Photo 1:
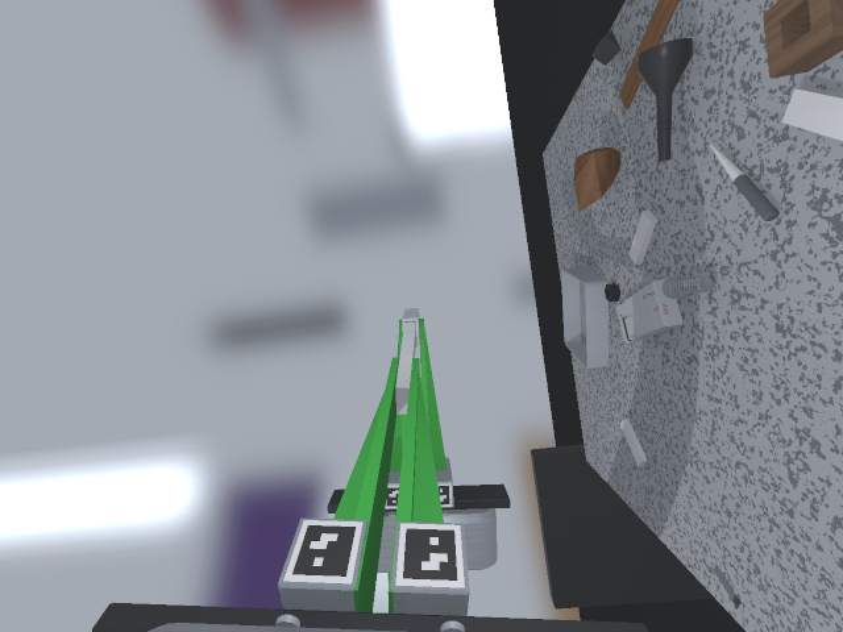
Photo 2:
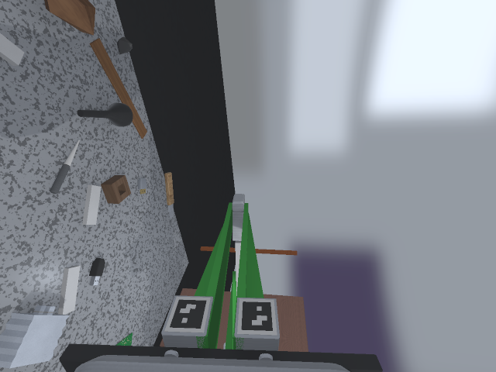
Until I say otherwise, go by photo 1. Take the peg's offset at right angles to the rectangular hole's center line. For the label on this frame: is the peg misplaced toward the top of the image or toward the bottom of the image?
Top

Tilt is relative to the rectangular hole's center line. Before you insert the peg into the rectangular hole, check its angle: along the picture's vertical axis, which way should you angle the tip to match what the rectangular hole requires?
Down

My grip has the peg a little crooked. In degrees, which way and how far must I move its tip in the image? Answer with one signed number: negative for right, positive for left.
2°

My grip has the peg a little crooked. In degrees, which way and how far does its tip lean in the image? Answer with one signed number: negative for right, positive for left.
-2°

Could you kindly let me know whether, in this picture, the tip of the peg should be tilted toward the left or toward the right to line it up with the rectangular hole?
The tip should be tilted toward the left.
